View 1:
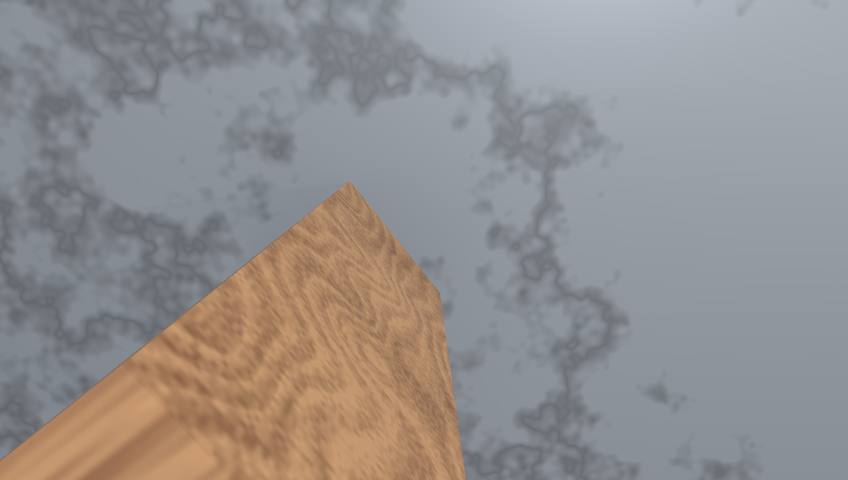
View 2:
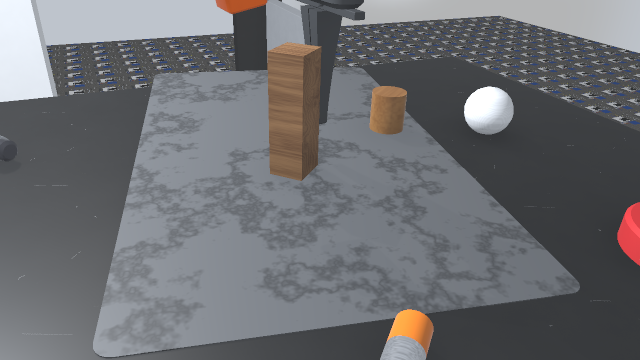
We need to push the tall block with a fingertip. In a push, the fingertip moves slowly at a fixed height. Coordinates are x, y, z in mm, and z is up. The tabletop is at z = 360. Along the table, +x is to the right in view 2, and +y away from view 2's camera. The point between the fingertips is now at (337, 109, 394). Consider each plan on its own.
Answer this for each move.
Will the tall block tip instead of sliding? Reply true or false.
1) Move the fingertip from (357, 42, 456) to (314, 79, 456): true
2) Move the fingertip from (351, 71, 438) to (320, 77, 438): true
